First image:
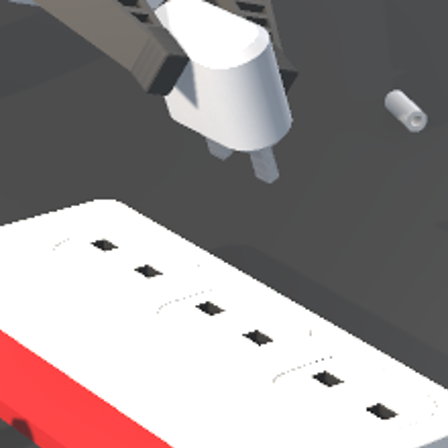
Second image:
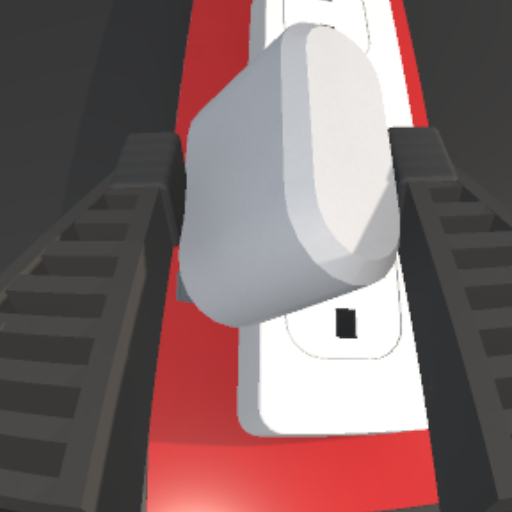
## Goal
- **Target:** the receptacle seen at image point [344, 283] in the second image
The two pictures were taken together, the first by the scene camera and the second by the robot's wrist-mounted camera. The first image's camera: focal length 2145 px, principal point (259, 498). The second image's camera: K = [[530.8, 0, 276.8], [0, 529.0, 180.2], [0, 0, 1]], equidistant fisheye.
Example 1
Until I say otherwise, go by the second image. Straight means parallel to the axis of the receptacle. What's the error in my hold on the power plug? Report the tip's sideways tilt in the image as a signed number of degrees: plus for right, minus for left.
-20.9°
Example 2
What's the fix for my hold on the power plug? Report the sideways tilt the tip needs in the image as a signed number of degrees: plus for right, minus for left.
20.9°
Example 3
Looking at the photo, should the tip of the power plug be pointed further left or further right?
It should be pointed further right.
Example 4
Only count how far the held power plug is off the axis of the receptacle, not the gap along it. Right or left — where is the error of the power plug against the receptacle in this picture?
Left
